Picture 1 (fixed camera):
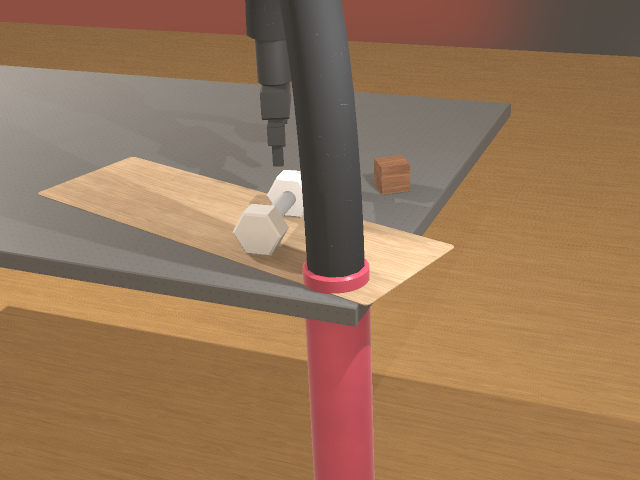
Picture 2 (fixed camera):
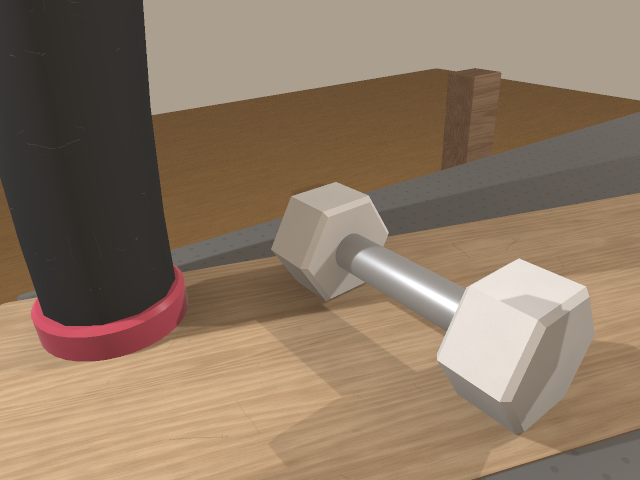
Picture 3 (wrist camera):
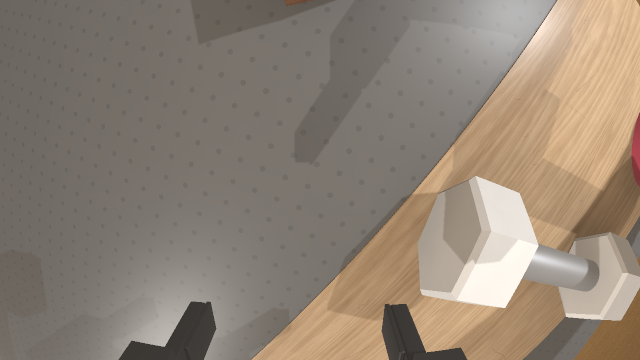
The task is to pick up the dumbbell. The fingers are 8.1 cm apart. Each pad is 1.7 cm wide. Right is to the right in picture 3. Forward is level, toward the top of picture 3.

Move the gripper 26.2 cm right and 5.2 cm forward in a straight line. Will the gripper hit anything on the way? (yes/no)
yes
